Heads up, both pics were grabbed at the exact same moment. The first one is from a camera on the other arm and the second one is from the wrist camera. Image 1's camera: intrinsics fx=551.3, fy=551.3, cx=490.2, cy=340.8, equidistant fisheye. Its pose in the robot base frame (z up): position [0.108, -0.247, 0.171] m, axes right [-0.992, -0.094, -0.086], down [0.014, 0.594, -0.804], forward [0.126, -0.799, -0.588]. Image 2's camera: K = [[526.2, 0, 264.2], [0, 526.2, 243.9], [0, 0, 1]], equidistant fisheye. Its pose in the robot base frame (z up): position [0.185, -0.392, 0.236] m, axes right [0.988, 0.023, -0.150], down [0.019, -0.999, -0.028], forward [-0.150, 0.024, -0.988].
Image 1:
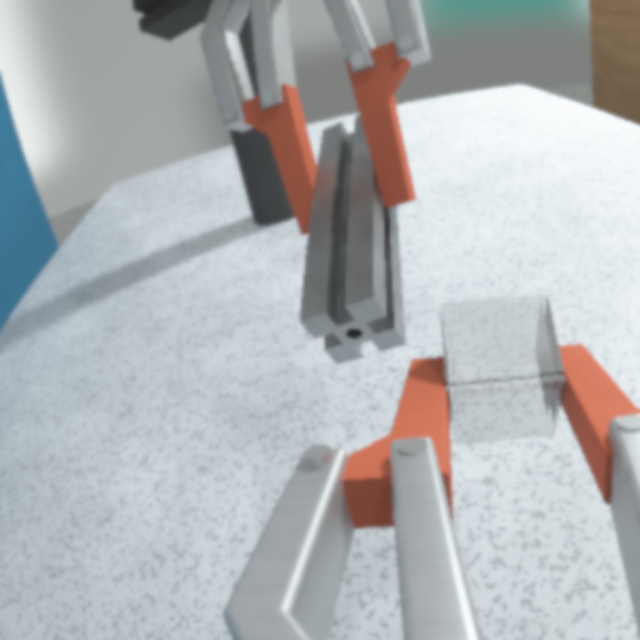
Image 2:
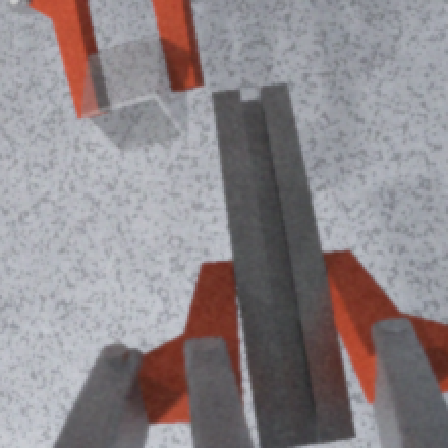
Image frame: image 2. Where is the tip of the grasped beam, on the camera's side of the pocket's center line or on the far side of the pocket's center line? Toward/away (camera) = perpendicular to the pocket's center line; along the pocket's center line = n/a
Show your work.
Image 2: tip at (250, 109), pocket at (136, 126)
Image 1: tip at (354, 333), pocket at (494, 329)
Let g be the gap along the axis, d the offset away from image 2's camera, and s the offset to the right in image 2
s ≈ 32.7 mm
In image 2 it looks -5.7 mm out along the axis: 0.82 g + 0.56 d - 0.07 s = -5.7
In image 1 it looks 3.8 mm out along the axis: 0.8 g - 0.58 d - 0.15 s = 3.8
Solving: g = 3.1 mm, d = -10.7 mm
Final answer: camera's side

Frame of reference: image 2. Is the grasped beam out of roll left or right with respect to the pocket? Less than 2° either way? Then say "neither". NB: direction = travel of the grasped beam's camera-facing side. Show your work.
Across its tip, its midline runs from (214, 113) to (285, 105)
Matched to the pocket, that would run from (215, 118) to (284, 100)
So it's rolled about 15° right
Final answer: right

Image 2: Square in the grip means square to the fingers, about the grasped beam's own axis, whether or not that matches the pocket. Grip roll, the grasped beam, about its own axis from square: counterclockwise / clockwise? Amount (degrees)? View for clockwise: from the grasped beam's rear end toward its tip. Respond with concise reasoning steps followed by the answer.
Across its tip, its midline runs from (214, 113) to (285, 105)
Square in the fingers, that would run from (214, 113) to (285, 105)
So it's rolled about 0°
Final answer: 0°

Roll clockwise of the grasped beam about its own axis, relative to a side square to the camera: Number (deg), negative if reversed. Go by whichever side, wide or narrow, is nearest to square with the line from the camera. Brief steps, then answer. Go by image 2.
Across its tip, its midline runs from (214, 113) to (285, 105)
Square to the camera, that would run from (214, 115) to (285, 103)
So it's rolled about 5° clockwise
Final answer: 5

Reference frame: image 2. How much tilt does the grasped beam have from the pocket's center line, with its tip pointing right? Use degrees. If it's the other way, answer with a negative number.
-3

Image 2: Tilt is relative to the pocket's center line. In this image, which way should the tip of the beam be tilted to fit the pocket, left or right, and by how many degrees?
Right, 3 degrees

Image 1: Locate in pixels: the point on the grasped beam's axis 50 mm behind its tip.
(356, 206)

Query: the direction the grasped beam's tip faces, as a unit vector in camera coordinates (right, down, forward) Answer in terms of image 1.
[0.15, 0.79, -0.59]

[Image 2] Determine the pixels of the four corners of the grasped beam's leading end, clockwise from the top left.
(211, 91), (287, 83), (284, 125), (216, 133)

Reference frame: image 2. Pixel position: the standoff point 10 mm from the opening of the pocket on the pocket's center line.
(135, 155)

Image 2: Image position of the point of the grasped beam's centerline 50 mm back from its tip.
(278, 281)

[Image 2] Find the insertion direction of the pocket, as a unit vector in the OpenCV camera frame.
[-0.10, -0.93, 0.36]

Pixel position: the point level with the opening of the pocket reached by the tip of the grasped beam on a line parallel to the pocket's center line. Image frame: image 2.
(249, 100)

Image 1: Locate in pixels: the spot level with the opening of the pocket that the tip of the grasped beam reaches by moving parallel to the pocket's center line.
(353, 344)

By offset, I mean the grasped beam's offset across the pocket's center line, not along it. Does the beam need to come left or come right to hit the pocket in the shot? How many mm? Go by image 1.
Right, 34.2 mm

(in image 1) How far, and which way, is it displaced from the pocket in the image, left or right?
34.2 mm left
